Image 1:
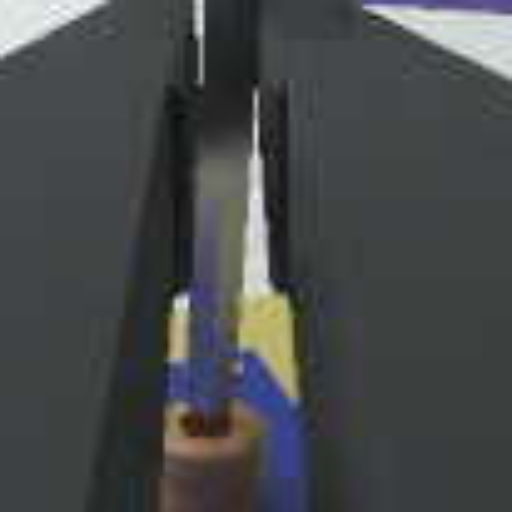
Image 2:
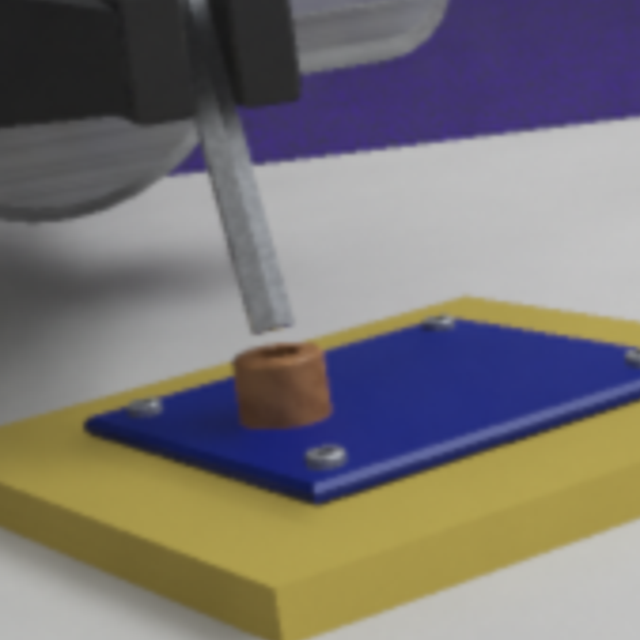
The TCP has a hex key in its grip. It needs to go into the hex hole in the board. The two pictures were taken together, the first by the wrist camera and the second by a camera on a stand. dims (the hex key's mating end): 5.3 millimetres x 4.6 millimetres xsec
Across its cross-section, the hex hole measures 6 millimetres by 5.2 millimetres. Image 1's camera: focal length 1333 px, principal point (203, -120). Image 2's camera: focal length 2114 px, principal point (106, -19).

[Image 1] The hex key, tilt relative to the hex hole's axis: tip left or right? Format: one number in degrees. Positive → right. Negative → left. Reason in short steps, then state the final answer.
Tip at (208, 398)
30 mm back along its center line: (226, 119)
If it were straight, that would be at (203, 80)
The difference has a component of 21.7 px right
At about 11.81 px/mm, that's 21.7 / 11.81 = 1.8 mm
Its top leans asin(1.8 / 30) = 3° that way, so its tip points left
Final answer: -3
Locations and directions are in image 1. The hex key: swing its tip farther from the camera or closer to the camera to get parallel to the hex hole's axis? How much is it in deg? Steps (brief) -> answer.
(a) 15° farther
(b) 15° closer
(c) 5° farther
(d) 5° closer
If it were straight, the hex key would be seen about 60° from end-on
It's seen about 45° from end-on
Its top leans 60 - 45 = 15° closer to the camera, so its tip points farther from the camera
Final answer: b
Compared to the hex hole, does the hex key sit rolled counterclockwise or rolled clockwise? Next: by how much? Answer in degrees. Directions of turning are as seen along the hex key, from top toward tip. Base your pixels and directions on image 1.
Unclear from this view: probably between 33° clockwise and 3° counterclockwise. A closer look or another angle would help.
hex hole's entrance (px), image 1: (209, 423)
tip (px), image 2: (273, 330)
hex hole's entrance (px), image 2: (276, 352)
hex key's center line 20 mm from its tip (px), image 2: (226, 157)
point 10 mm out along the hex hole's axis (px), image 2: (263, 264)
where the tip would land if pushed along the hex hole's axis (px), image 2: (276, 352)
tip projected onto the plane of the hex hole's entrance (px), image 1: (209, 423)
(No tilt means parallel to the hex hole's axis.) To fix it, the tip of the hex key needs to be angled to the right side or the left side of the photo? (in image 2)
It needs to be angled to the left side.
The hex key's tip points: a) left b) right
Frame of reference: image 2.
b
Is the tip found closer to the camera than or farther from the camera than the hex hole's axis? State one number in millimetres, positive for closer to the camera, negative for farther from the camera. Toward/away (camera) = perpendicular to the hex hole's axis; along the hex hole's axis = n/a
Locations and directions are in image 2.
0.0
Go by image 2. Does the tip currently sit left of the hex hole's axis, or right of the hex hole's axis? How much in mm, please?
0.0 mm
